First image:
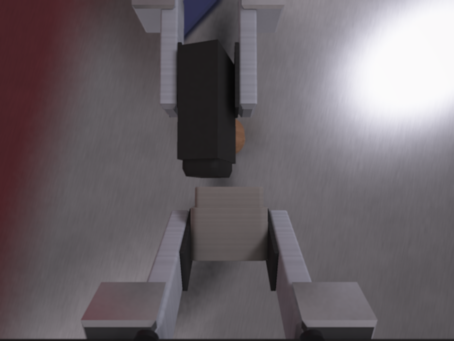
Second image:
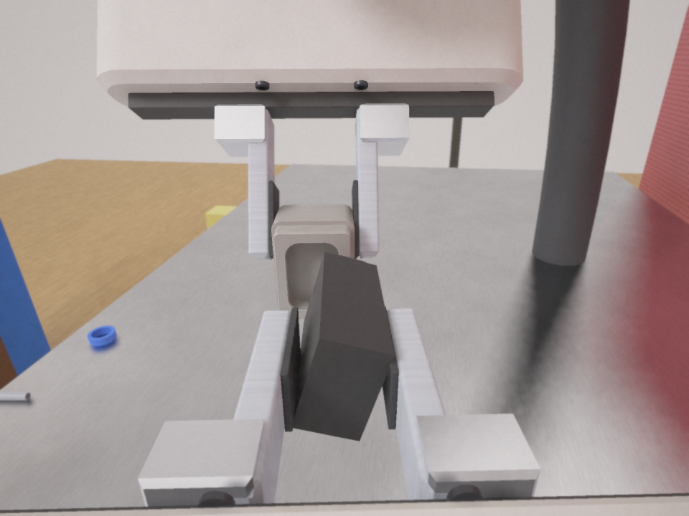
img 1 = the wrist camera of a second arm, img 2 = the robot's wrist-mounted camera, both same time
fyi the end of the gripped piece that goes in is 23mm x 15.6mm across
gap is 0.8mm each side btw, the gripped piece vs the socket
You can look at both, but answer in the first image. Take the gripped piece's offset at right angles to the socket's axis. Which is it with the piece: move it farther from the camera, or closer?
Move it closer to the camera, 0.7 mm.

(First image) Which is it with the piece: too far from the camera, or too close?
Too far from the camera, 0.7 mm.

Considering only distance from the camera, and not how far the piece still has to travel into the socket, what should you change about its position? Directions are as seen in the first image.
Move it closer to the camera

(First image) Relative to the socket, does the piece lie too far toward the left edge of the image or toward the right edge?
It lies too far toward the left edge.
